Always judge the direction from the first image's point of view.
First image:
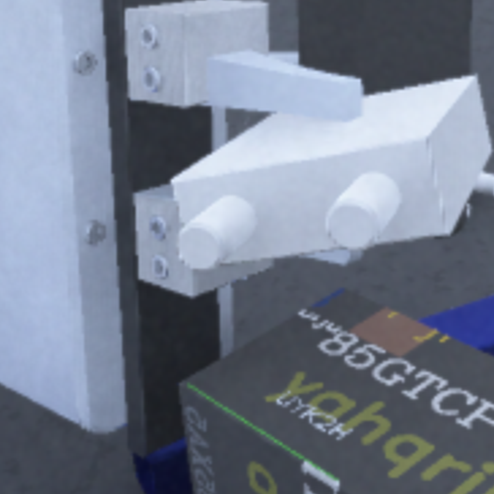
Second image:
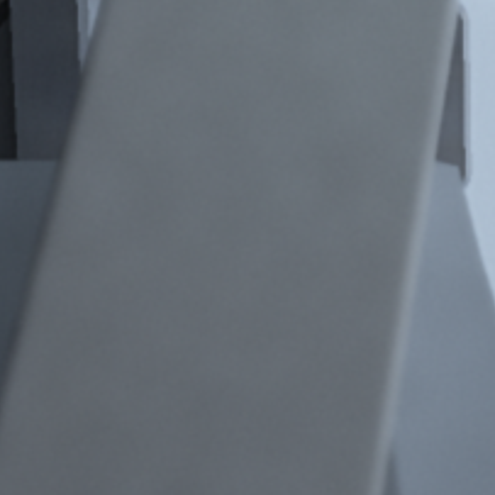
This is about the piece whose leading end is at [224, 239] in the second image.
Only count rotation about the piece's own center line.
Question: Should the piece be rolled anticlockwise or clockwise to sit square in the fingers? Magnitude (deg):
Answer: clockwise, 13°
